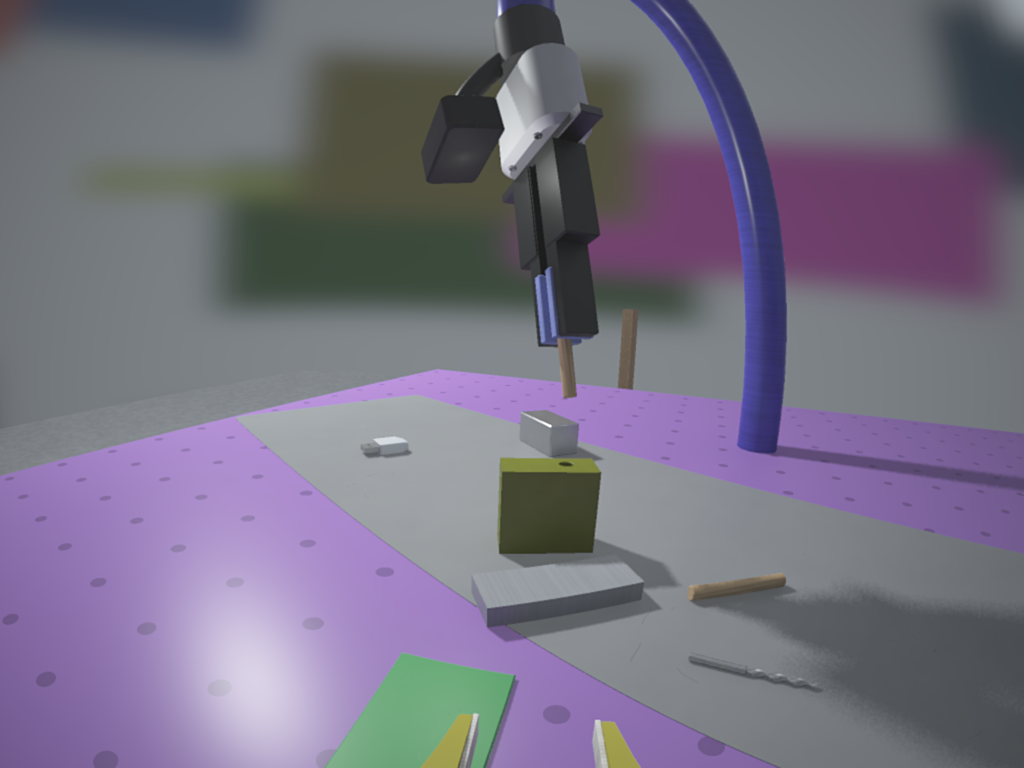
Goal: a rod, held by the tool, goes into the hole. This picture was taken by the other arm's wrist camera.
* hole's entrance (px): (566, 464)
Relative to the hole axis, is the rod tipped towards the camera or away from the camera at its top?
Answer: away
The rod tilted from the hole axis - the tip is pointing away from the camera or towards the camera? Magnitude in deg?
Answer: towards, 17°
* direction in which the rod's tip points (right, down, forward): [0.08, 0.99, -0.15]
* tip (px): (570, 397)
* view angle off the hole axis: 72°
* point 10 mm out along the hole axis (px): (567, 445)
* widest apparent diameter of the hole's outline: 15 px
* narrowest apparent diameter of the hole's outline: 5 px
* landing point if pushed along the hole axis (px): (565, 464)
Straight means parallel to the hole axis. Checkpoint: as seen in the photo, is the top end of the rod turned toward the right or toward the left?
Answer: left
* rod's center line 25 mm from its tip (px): (565, 347)
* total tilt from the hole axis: 19°
